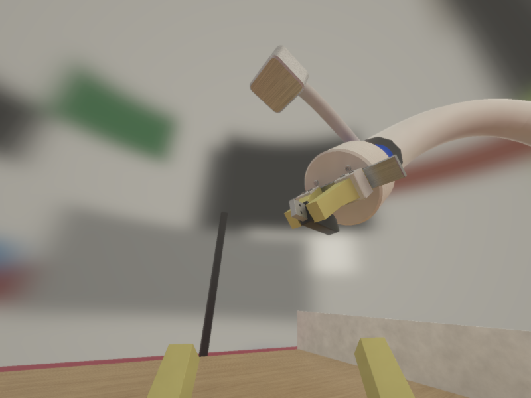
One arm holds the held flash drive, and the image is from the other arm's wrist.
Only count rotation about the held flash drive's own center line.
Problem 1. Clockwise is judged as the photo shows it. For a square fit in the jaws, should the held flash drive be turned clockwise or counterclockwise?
Clockwise
